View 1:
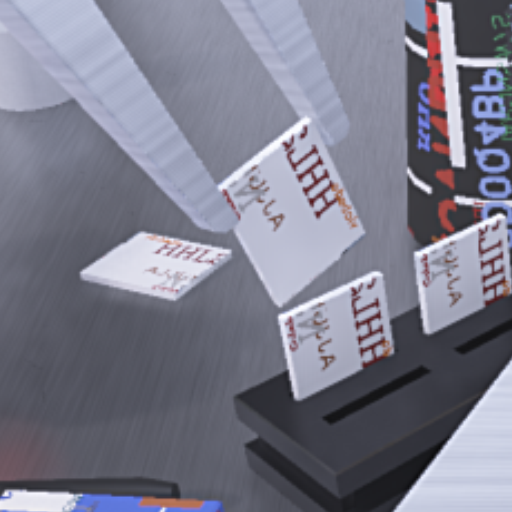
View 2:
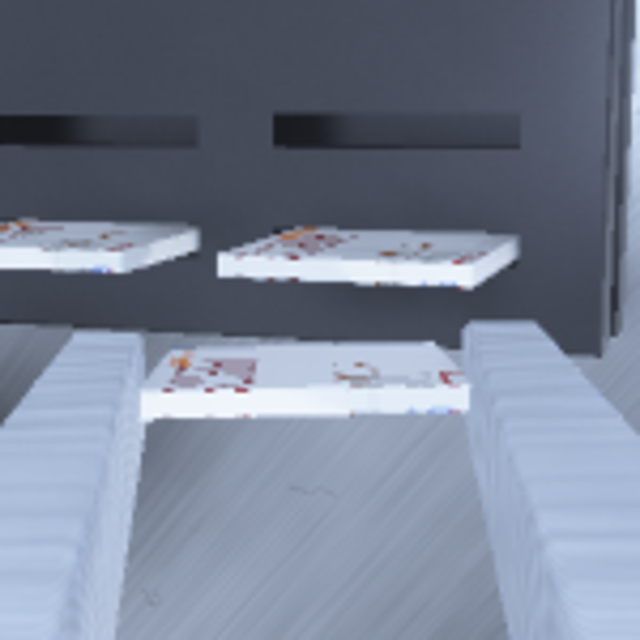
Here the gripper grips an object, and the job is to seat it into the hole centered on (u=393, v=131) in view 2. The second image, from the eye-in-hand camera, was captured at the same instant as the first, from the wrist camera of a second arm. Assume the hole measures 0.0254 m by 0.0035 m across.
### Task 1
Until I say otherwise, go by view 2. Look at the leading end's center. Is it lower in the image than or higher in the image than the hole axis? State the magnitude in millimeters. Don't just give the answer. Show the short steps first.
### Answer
Leading end at [301, 356], hole at [393, 131]
Gap along the axis ≈ 20.6 mm
Pushed straight in, it lands at [360, 322]
Its miss has a component of 166.9 px toward the bottom of the picture
Scale that way ≈ 9.77 px/mm
Offset = 166.9 / 9.77 = 17.1 mm
Answer: lower, 17.1 mm
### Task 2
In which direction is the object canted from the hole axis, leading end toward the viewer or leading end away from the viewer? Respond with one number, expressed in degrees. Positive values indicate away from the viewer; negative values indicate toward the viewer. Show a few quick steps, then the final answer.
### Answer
Leading end at [301, 356]
30 mm back along its center line: [302, 398]
If it were straight, that would be at [183, 424]
The difference has a component of 113.5 px toward the viewer
At about 12.5 px/mm, that's 113.5 / 12.5 = 9.1 mm
Its tail end leans asin(9.1 / 30) = 18° that way, so its leading end points away from the viewer
Answer: 18
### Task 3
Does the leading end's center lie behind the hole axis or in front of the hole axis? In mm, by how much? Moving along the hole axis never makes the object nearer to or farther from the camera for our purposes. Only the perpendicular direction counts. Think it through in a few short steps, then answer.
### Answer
View 2: leading end at [301, 356], hole at [393, 131]
View 1: leading end at [321, 269], hole at [377, 394]
Let g be the gap along the axis, d the offset away from view 2's camera, and s the offset downward in view 2
s ≈ 17.1 mm
In view 2 it looks 11.3 mm out along the axis: 0.24 g + 0.95 d - 0.21 s = 11.3
In view 1 it looks 27.5 mm out along the axis: 0.82 g + 0.45 d + 0.34 s = 27.5
Solving: g = 20.7 mm, d = 10.4 mm
Answer: behind, 10.4 mm
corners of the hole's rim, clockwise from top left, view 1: [321, 417], [421, 365], [432, 371], [331, 425]
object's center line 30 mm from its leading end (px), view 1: [266, 161]
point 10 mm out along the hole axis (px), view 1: [371, 353]
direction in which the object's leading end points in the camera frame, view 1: [0.20, 0.66, 0.72]
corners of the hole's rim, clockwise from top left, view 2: [273, 114], [521, 113], [520, 150], [273, 148]
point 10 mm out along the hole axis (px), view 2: [367, 136]
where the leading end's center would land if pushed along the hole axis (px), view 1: [336, 351]
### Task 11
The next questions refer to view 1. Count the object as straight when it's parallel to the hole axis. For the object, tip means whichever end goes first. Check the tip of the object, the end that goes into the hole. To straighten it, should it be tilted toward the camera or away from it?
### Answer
Toward the camera
